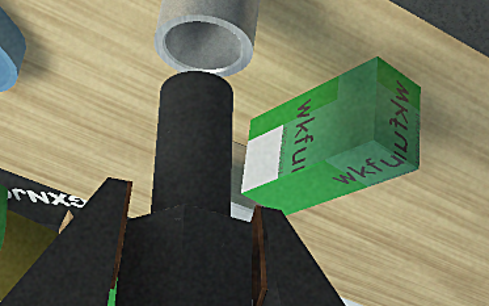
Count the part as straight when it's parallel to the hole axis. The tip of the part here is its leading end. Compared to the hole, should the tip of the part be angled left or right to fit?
Right.
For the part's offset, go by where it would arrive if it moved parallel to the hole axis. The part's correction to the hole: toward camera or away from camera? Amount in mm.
Toward camera, 1 mm.
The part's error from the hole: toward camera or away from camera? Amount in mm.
Away from camera, 1 mm.
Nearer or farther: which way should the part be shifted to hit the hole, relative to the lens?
Nearer
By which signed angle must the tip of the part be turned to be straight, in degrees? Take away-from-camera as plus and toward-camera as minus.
-3.0°
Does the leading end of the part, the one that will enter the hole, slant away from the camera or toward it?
away
